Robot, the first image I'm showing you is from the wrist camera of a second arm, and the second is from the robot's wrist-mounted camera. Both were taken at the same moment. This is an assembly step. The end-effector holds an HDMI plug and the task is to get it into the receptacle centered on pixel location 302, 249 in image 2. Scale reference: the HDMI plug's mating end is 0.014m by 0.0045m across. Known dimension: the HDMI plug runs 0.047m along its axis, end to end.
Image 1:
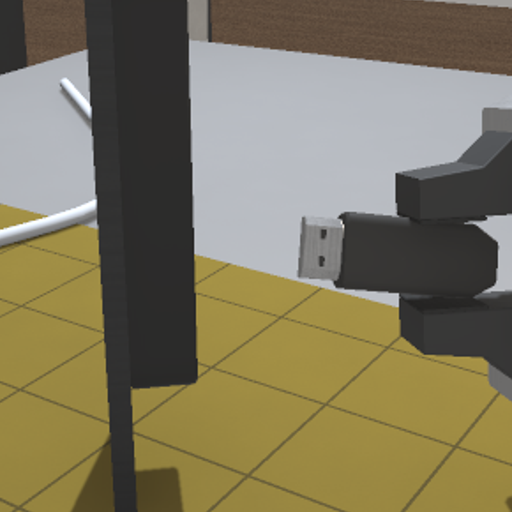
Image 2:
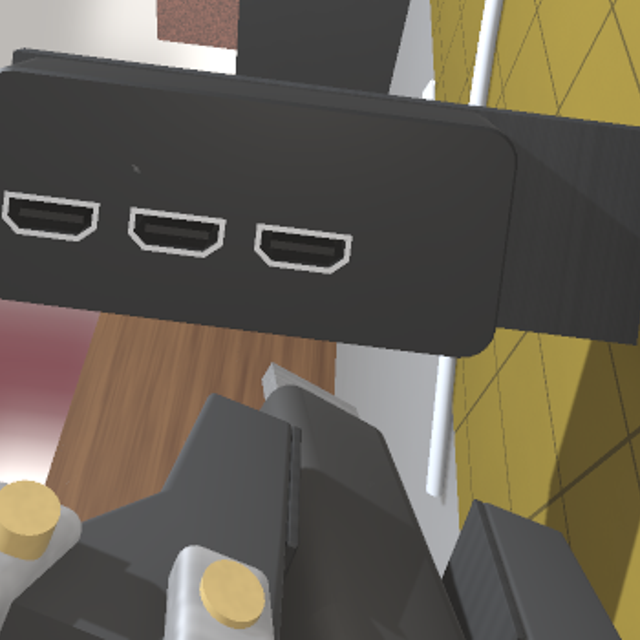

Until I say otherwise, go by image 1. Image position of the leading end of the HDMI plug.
(301, 246)

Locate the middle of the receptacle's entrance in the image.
(188, 225)

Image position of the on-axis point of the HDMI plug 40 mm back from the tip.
(465, 261)

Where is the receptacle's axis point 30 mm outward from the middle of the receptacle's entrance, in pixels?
(315, 218)

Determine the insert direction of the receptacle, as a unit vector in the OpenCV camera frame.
[-0.98, 0.05, -0.17]

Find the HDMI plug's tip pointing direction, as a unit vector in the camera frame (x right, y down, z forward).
[-0.97, -0.10, -0.23]

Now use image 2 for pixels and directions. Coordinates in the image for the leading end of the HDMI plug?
(305, 398)

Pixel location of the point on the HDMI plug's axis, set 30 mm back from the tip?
(352, 579)

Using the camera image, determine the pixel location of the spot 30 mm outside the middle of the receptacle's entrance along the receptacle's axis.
(298, 336)

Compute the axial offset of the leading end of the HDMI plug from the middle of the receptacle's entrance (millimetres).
24.6 mm

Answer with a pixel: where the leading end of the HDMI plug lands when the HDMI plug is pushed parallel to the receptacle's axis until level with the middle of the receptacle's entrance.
(307, 314)

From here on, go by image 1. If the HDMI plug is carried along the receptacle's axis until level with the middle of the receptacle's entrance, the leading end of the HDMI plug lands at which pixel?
(193, 253)

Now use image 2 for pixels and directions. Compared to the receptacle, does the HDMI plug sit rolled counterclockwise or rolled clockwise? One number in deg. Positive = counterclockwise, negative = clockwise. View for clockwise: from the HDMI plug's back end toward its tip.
-25

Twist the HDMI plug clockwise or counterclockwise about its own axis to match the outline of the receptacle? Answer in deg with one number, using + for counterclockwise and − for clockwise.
+25

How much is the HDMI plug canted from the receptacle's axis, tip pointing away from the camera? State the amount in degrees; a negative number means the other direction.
-1

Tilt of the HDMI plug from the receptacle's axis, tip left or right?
left

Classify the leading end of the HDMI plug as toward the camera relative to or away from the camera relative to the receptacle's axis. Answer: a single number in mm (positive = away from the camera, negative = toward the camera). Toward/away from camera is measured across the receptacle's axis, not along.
+11.3

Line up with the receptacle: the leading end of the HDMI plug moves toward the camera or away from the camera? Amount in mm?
toward, 11.3 mm
